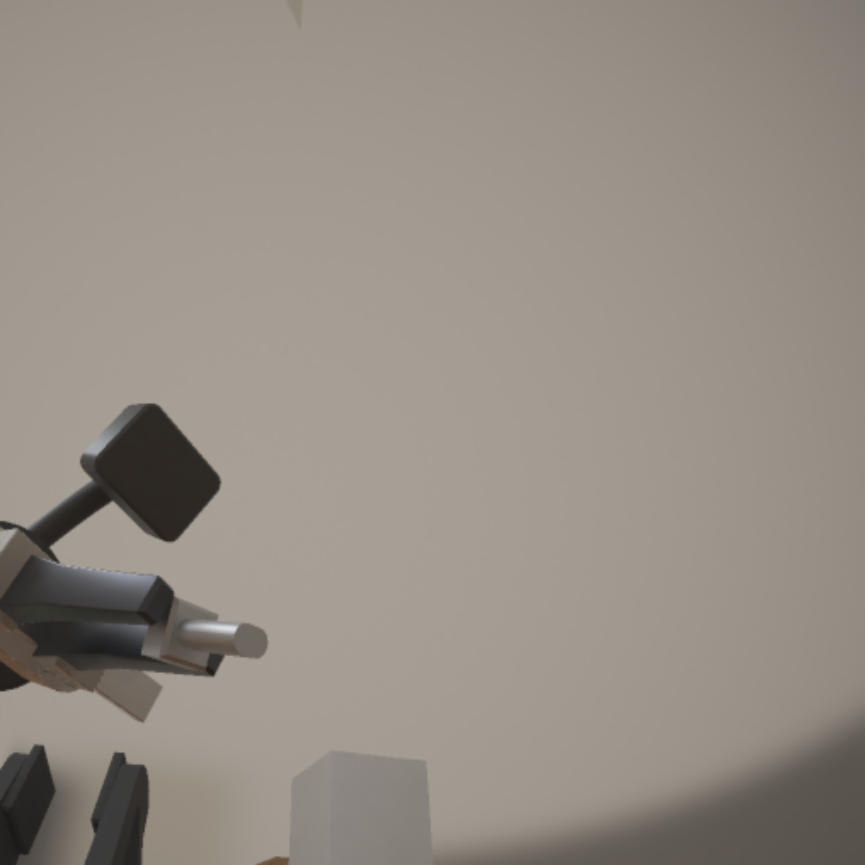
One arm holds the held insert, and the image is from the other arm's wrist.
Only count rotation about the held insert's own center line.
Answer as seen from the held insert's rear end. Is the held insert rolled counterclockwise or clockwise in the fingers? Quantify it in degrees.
18 deg clockwise
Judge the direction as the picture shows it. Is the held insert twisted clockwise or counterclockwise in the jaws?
counterclockwise
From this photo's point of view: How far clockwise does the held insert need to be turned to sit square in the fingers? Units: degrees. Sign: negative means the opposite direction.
+18
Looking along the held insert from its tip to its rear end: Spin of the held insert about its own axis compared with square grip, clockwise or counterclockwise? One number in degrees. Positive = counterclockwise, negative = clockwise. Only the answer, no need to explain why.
+18
